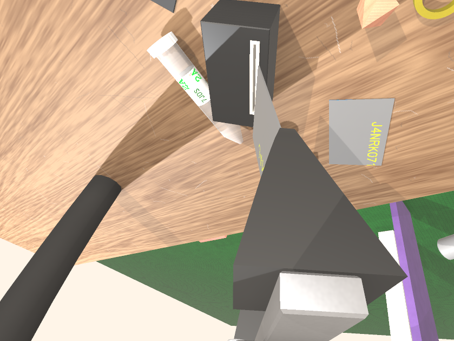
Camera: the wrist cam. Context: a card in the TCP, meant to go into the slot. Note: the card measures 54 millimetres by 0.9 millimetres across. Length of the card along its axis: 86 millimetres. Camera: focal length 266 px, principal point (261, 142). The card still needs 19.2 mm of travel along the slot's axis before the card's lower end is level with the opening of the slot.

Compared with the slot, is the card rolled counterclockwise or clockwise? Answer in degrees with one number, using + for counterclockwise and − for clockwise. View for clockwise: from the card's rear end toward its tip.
-3
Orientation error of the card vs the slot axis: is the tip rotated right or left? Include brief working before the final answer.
Tip at (255, 104)
50 mm back along its center line: (268, 154)
If it were straight, that would be at (236, 160)
The difference has a component of 27.4 px right
At about 1.89 px/mm, that's 27.4 / 1.89 = 14.5 mm
Its rear end leans asin(14.5 / 50) = 17° that way, so its tip points left
Final answer: left
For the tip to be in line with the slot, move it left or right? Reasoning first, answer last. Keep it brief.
Tip at (255, 104), slot at (253, 82)
Gap along the axis ≈ 19.2 mm
Pushed straight in, it lands at (261, 88)
Its miss has a component of 8.7 px right
Scale that way ≈ 1.41 px/mm
Offset = 8.7 / 1.41 = 6.2 mm
Final answer: left
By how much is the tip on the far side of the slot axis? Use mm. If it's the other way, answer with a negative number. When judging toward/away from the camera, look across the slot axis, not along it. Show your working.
Tip at (255, 104), slot at (253, 82)
Gap along the axis ≈ 19.2 mm
Pushed straight in, it lands at (261, 88)
Its miss has a component of 2.8 px away from the camera
Scale that way ≈ 1.18 px/mm
Offset = 2.8 / 1.18 = 2.4 mm
Final answer: 2.4
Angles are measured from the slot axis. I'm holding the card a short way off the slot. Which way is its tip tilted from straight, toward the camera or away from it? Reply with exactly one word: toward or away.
away
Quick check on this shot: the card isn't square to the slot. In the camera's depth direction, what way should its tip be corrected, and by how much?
Toward the camera, 12°
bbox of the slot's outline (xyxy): [252, 45, 255, 112]
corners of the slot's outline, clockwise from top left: (253, 45), (255, 46), (254, 112), (252, 111)
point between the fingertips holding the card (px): (277, 176)
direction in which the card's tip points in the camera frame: [-0.15, -0.63, 0.76]
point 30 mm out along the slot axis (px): (244, 108)
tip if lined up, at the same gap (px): (247, 98)
